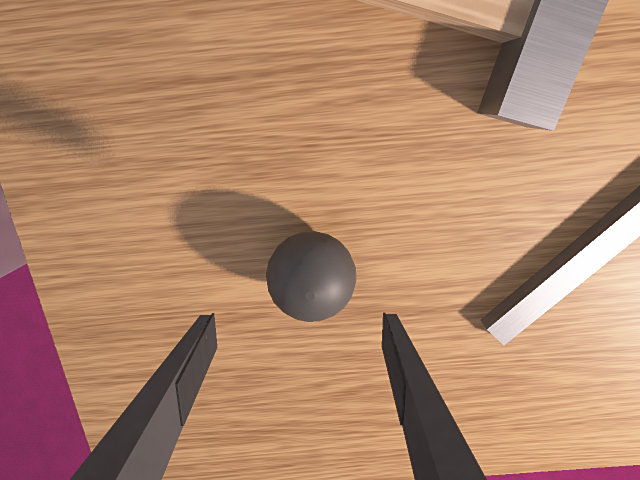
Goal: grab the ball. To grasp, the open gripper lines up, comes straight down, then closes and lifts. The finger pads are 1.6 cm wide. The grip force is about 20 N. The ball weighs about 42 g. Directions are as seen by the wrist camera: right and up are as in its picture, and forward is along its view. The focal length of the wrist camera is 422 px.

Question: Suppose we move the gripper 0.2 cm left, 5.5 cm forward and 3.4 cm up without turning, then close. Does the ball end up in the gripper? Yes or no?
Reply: No

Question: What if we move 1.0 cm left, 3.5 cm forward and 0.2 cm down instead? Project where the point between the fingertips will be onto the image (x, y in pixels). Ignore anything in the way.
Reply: (280, 318)

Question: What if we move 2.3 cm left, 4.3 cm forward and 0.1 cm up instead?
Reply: (256, 309)

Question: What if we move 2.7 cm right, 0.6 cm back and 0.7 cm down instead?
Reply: (367, 351)

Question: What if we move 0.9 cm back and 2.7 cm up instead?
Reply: (297, 262)
